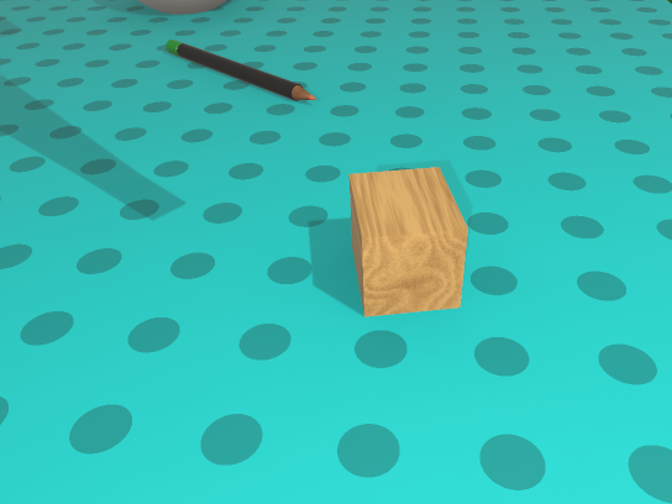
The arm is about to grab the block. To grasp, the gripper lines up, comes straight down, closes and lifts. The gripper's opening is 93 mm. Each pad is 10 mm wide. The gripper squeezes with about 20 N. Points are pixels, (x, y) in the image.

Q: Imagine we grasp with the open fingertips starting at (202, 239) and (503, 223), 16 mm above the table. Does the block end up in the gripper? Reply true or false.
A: true
